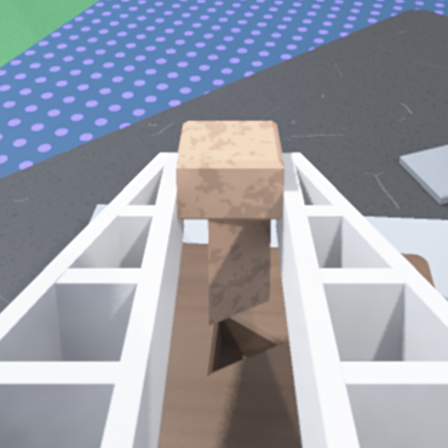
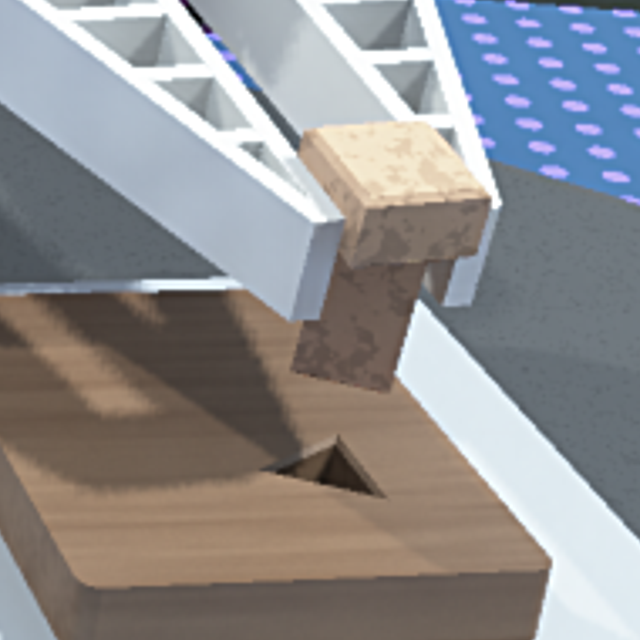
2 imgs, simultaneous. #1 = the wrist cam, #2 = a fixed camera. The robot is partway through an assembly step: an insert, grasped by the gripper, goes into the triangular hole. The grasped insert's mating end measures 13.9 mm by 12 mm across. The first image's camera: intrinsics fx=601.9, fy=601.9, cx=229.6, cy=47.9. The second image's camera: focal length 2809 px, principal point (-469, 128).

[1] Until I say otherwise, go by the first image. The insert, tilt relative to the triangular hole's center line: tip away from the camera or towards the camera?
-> Towards

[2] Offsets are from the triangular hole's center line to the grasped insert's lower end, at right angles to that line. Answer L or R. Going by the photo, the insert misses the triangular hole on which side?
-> L

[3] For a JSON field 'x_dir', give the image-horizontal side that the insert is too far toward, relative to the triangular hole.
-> left

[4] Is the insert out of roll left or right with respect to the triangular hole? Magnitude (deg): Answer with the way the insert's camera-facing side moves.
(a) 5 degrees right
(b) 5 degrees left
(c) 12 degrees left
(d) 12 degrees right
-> a

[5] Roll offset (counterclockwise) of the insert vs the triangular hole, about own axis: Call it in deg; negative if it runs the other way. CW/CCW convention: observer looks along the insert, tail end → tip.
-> 5

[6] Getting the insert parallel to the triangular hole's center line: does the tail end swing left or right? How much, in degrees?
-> 1 degree left

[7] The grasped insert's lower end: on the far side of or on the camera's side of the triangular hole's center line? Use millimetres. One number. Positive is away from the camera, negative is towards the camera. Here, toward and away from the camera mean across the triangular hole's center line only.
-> -2.9
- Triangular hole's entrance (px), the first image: (236, 339)
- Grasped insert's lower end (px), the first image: (230, 304)
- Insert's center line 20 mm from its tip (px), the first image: (230, 217)
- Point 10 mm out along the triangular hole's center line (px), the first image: (235, 306)
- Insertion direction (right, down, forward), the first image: [0.02, 0.90, 0.44]
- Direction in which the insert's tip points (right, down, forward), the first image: [0.00, 0.96, 0.29]
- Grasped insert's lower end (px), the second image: (340, 369)
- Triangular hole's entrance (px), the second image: (327, 467)
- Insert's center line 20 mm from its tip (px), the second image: (371, 255)
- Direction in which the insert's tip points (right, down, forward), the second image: [-0.06, 0.83, 0.55]
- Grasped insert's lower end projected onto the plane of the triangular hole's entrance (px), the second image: (324, 456)
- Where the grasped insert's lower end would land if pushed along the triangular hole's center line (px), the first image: (231, 351)
